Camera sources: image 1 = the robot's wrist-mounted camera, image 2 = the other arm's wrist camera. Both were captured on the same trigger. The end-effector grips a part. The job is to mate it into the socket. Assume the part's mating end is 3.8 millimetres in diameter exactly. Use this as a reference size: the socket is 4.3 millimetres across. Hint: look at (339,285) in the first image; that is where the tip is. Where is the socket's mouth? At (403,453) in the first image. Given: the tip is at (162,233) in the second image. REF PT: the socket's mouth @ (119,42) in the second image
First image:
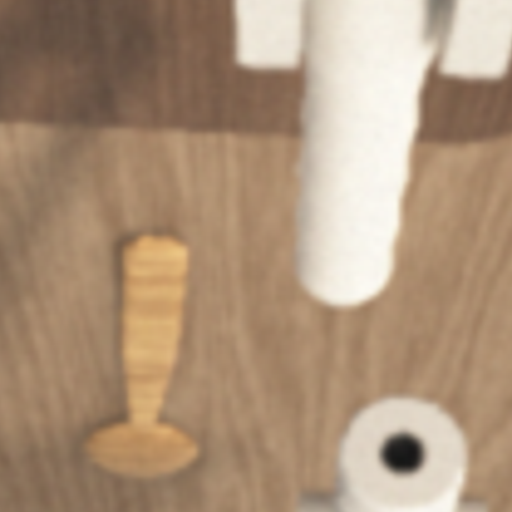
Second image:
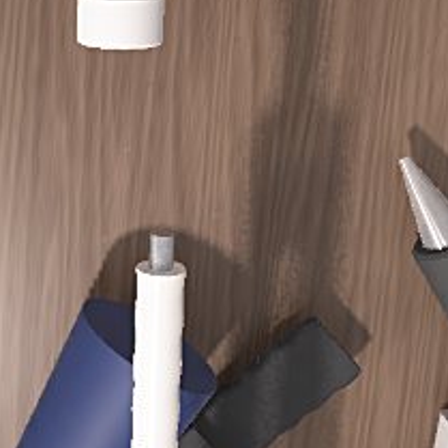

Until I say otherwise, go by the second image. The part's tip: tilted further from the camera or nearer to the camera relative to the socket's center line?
further
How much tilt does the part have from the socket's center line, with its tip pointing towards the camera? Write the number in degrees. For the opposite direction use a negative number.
-2
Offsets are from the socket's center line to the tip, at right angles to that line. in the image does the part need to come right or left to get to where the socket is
left
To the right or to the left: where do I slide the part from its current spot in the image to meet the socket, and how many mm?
To the left, 7.1 mm
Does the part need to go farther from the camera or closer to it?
Closer to the camera, by 3.8 mm.
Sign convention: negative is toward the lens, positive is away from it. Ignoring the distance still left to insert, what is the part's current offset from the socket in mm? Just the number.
3.8
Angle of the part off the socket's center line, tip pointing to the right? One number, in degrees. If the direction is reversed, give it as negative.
0
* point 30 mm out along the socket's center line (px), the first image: (429,326)
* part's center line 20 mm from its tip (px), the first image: (351,178)
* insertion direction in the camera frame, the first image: [-0.03, 0.29, 0.96]
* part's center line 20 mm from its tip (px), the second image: (158,353)
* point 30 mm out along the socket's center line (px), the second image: (115,242)
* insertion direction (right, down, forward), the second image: [0.01, -0.96, -0.27]
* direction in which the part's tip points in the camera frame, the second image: [0.01, -0.97, -0.23]
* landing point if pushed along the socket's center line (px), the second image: (169,40)
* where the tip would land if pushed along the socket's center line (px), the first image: (326,417)
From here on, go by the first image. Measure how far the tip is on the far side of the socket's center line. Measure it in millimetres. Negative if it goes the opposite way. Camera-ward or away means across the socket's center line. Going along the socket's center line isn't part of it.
2.5
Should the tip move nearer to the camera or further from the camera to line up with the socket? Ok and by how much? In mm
2.5 mm nearer
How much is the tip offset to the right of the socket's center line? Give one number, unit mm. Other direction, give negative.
-7.7
